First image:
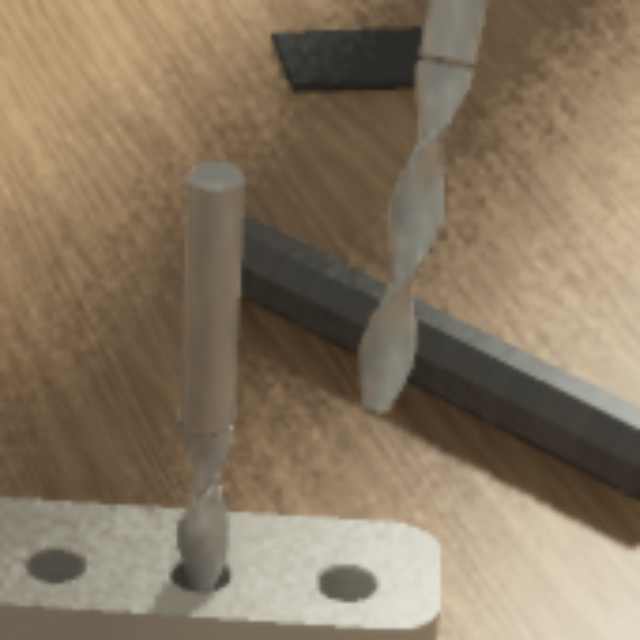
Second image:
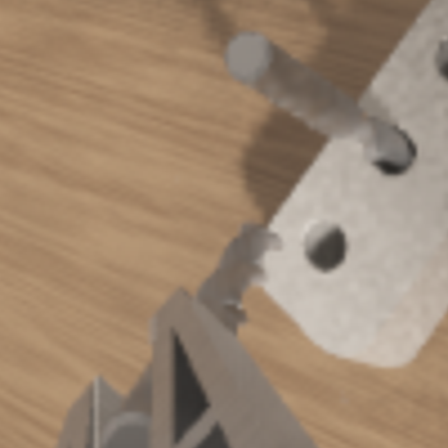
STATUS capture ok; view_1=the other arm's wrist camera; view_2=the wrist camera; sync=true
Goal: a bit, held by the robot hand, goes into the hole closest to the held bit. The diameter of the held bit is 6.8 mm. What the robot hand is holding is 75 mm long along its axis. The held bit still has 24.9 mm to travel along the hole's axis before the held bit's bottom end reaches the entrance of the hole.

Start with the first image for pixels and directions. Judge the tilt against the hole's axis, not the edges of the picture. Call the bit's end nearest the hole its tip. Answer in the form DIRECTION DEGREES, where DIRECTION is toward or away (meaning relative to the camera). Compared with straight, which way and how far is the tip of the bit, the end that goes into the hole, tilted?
toward 26
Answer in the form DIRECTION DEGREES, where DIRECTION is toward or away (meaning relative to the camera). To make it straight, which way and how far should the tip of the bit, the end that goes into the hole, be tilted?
away 26
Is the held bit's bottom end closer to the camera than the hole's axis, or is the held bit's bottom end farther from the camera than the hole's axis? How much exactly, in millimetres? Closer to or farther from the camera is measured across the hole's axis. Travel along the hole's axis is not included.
Farther, 2.0 mm
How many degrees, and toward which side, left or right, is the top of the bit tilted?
7 degrees, right
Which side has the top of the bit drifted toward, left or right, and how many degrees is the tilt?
Right, 7°
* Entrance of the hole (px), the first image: [346, 582]
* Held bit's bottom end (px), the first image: [375, 408]
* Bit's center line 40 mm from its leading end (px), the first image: [443, 75]
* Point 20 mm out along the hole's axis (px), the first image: [357, 450]
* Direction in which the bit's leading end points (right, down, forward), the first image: [-0.18, 0.95, 0.26]
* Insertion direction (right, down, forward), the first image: [-0.02, 0.76, 0.65]
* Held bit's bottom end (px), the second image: [262, 236]
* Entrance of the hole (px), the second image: [324, 244]
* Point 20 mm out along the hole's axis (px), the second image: [273, 222]
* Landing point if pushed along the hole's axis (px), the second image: [326, 262]
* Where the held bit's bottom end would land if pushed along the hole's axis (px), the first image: [361, 574]
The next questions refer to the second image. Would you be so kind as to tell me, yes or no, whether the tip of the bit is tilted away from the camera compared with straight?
Yes
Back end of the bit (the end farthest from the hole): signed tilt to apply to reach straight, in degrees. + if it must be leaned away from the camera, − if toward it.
22°
